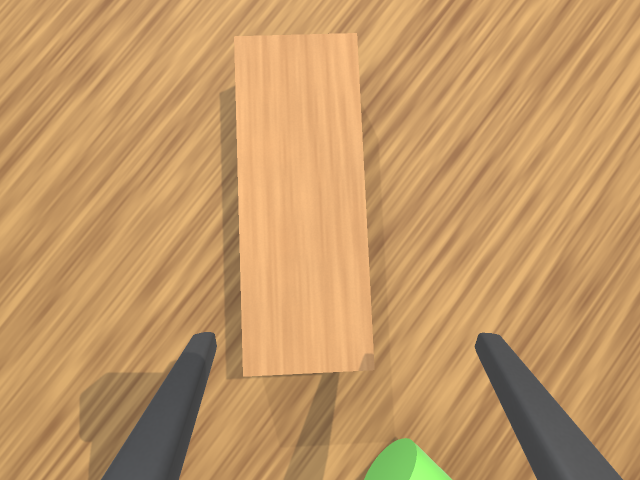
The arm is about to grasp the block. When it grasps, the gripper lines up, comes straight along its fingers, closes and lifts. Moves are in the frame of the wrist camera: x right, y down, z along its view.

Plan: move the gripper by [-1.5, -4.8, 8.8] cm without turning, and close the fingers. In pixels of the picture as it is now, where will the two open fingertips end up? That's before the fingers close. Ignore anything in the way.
[235, 200] and [376, 202]

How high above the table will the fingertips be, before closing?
1.5 cm

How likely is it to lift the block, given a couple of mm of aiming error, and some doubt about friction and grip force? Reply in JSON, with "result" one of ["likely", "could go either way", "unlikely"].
{"result": "likely"}

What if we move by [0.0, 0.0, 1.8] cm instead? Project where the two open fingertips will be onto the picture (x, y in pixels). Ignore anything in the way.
[231, 325] and [453, 325]

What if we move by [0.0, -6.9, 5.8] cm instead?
[253, 144] and [420, 146]

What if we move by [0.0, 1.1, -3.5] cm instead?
[162, 453] and [555, 451]

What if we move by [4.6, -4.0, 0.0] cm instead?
[380, 196] and [638, 199]

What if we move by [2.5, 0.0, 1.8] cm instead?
[309, 325] and [530, 325]

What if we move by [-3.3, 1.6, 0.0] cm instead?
[96, 396] and [359, 395]

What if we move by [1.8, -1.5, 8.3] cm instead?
[298, 266] and [442, 266]
